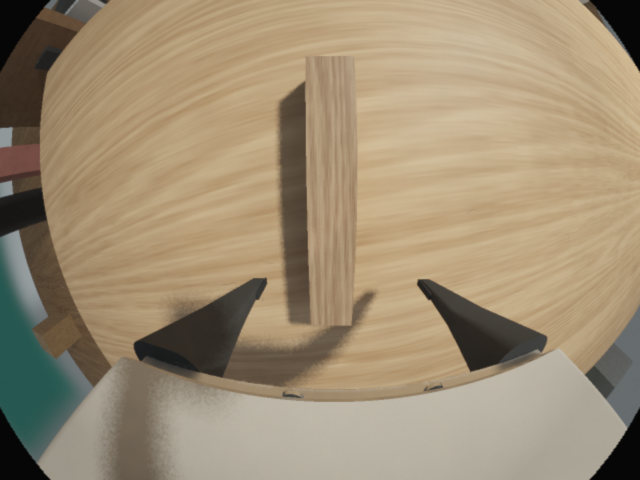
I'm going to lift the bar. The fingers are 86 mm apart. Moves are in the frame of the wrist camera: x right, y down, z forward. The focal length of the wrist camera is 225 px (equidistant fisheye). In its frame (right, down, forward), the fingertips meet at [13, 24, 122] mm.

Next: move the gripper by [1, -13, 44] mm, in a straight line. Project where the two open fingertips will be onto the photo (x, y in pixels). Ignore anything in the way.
[282, 253] and [395, 255]

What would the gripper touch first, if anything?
The table

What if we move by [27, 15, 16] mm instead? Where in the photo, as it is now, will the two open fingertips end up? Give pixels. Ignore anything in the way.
[315, 300] and [440, 296]

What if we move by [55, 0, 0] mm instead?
[364, 280] and [486, 276]
